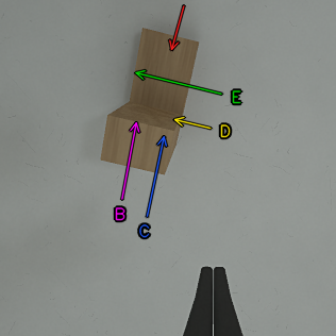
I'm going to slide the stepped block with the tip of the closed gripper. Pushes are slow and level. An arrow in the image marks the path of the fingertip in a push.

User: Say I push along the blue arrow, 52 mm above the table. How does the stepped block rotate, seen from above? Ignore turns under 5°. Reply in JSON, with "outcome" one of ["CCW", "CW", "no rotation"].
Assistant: {"outcome": "CCW"}

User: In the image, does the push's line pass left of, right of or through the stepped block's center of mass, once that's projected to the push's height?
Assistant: Right of it

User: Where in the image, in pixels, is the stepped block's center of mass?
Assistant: (152, 113)

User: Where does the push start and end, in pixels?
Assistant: From (147, 216) to (163, 136)
